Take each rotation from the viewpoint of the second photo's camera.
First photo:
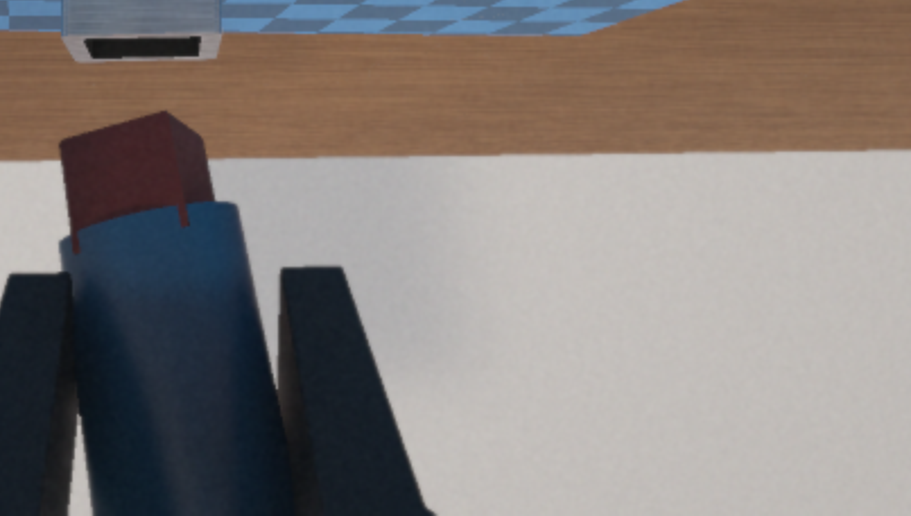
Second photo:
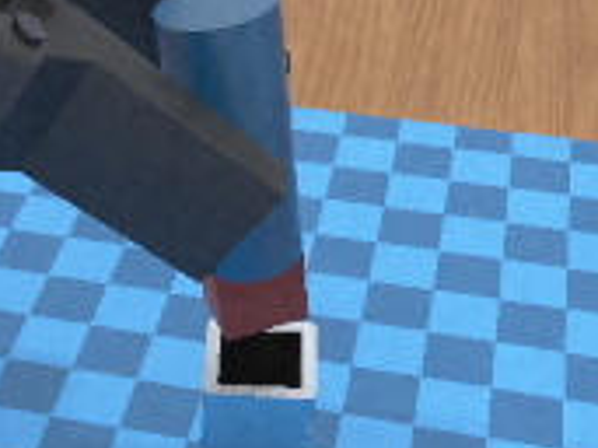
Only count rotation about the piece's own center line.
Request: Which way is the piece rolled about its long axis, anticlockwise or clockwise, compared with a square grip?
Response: Anticlockwise
